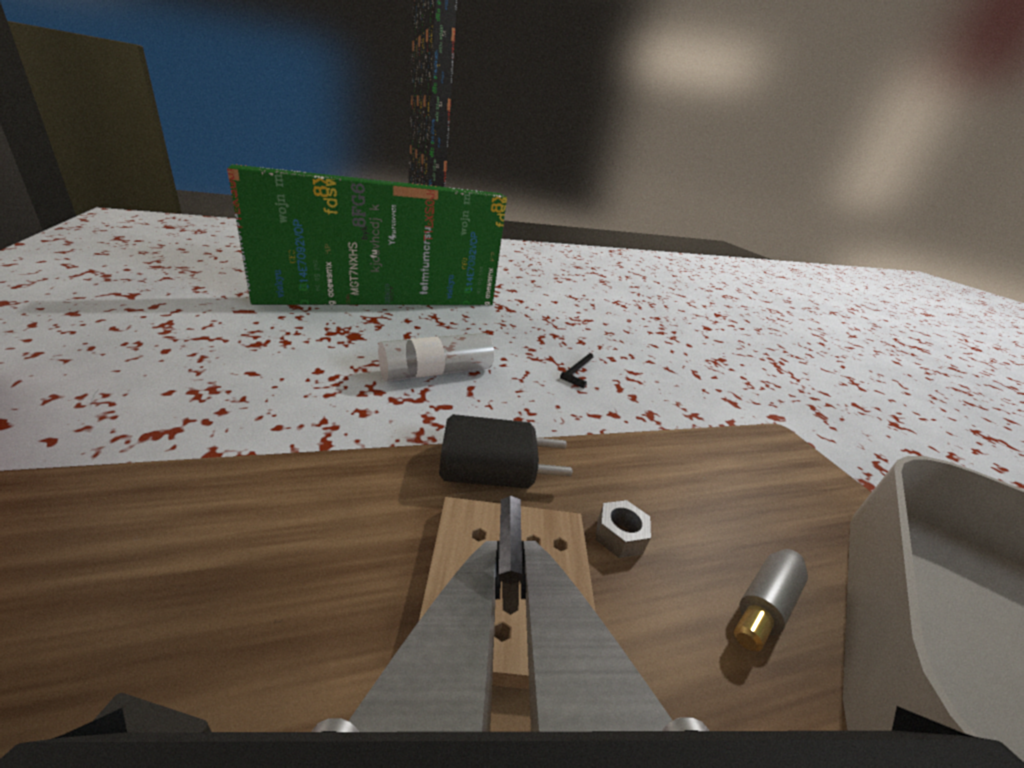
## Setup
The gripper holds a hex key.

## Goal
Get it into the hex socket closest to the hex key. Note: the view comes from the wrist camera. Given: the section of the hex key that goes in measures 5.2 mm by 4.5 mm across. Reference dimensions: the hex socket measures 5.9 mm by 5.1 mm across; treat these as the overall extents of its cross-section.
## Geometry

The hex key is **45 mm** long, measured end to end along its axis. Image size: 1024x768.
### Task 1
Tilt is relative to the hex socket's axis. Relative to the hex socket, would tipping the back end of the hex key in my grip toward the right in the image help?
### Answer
Yes
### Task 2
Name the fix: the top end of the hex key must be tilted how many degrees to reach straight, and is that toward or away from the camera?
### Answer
8 degrees away from the camera
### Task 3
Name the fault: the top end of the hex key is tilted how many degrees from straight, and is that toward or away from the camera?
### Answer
8 degrees toward the camera
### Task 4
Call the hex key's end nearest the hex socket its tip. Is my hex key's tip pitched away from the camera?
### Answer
Yes.
